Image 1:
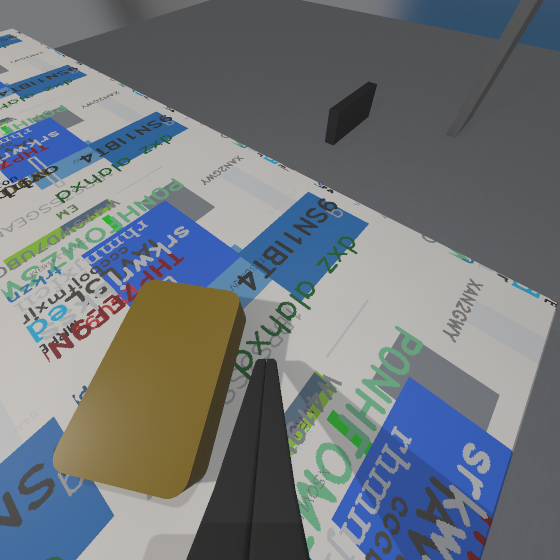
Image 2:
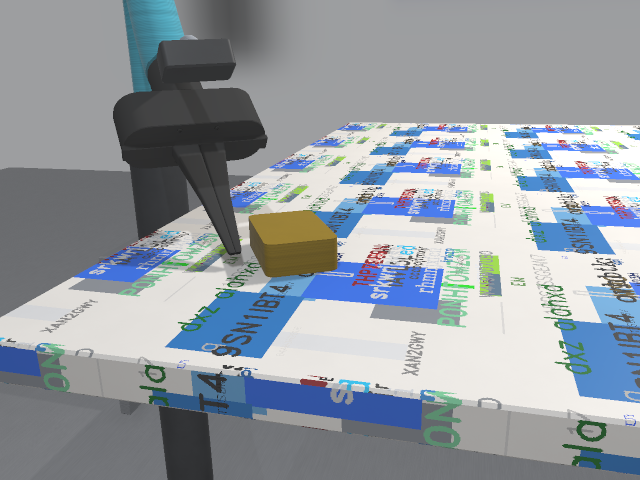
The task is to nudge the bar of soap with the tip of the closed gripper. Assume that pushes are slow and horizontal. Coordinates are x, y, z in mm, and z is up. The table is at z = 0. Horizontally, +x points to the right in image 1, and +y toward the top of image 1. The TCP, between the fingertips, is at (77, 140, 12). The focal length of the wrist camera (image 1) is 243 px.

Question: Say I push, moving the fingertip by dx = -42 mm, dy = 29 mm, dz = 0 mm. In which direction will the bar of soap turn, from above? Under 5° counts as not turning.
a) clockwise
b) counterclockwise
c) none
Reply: b

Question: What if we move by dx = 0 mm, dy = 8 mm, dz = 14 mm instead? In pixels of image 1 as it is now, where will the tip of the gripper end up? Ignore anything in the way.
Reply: (264, 338)

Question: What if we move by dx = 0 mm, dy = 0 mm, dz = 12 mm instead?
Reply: (263, 355)
